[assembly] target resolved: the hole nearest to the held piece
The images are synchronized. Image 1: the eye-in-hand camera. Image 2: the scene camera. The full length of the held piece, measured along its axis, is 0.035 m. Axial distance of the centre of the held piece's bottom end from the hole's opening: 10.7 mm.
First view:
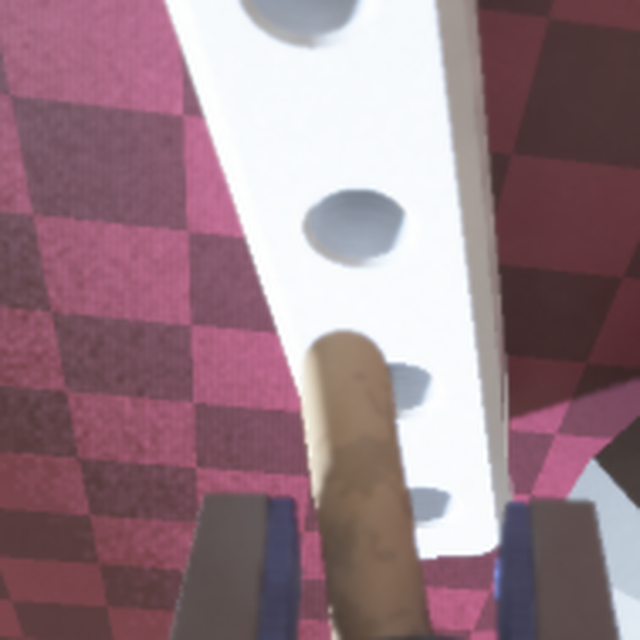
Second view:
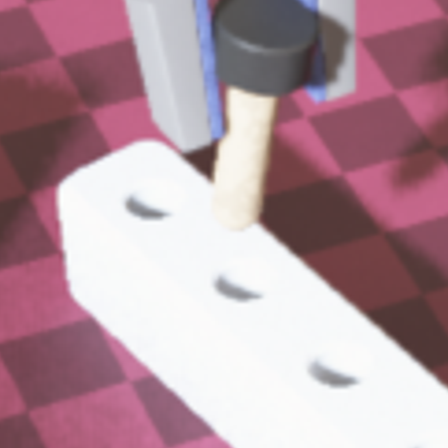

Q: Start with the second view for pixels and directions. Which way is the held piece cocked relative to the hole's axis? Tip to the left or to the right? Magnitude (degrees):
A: left, 11°

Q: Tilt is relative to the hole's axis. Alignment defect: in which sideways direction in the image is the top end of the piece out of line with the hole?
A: Right

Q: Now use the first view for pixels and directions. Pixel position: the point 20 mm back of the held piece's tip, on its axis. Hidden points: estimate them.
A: [373, 572]

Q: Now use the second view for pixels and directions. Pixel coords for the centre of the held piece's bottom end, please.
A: [232, 225]

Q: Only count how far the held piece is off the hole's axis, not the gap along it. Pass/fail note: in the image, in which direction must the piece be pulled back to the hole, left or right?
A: Right

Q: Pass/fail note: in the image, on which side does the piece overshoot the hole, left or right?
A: Left

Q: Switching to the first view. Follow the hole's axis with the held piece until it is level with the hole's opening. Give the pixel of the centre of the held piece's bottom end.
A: [344, 232]

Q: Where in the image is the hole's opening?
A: [360, 230]

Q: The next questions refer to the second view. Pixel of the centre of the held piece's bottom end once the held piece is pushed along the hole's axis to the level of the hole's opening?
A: [237, 284]

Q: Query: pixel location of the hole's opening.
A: [244, 279]

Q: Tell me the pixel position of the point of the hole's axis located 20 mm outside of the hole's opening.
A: [236, 167]

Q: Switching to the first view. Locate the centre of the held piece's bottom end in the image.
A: [338, 336]

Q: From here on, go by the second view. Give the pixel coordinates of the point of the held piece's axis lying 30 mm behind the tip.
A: [261, 49]

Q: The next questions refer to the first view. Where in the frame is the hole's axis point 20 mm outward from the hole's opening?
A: [351, 434]

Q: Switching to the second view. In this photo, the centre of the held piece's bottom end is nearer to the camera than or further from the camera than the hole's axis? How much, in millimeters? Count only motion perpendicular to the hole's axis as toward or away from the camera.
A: nearer, 0.9 mm

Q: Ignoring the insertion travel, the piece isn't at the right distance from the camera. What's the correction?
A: Move it farther from the camera.

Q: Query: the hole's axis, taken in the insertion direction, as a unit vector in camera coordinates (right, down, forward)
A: [0.00, 0.67, 0.74]

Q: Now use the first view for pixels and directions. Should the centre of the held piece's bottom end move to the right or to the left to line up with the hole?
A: right
